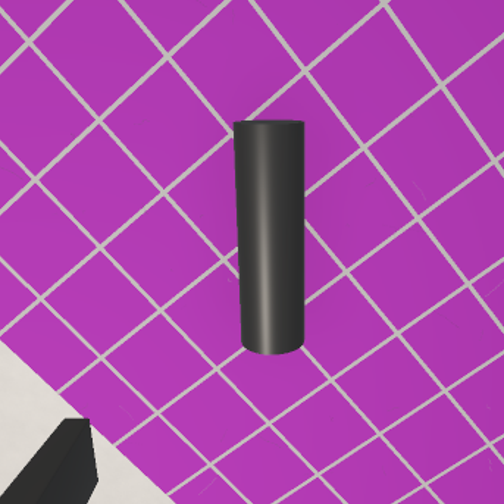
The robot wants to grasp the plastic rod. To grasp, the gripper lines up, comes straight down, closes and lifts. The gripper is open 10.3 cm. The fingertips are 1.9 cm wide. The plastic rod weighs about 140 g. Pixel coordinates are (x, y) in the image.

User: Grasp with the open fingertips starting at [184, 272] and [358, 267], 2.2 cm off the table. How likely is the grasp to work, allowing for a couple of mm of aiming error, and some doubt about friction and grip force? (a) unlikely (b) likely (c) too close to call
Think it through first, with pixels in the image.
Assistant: Way in: clear.
The fingers overlap it by 1.7 cm from their tips.
Width at the pads: 3.8 cm
Once gripped, the pads press on it about 5° from head-on.
Weight: about 140 g
Center of mass: [271, 237], 1.9 cm horizontally from the middle of where it's gripped
The pads can hold that.
Answer: b
